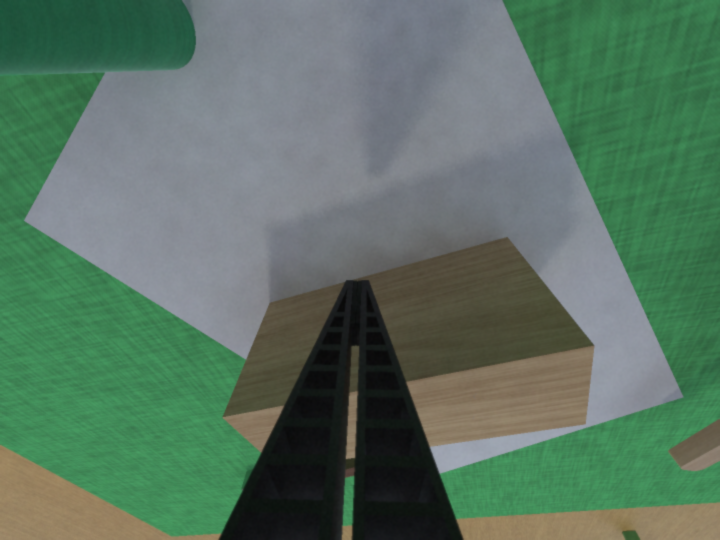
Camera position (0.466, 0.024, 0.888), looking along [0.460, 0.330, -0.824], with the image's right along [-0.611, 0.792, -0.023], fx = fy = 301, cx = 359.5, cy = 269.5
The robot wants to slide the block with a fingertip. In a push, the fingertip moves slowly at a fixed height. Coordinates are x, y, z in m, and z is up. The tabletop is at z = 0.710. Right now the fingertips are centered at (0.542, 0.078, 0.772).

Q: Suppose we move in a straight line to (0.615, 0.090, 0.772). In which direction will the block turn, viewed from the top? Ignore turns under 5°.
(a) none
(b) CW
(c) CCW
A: c

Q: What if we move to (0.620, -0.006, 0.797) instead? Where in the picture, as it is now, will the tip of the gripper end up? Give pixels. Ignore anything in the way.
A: (103, 341)
